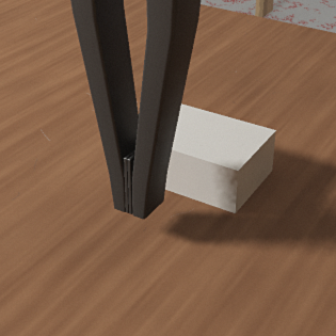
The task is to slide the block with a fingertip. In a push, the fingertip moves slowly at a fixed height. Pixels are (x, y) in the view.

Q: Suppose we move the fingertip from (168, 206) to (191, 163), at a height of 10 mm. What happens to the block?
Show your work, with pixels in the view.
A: In the view, it goes mostly up.
The center of mass is at (197, 152).
The push's line passes through the center of mass.
Pushing up, through the center of mass, slides it with almost no turn.
Answer: It slides along with almost no turn.
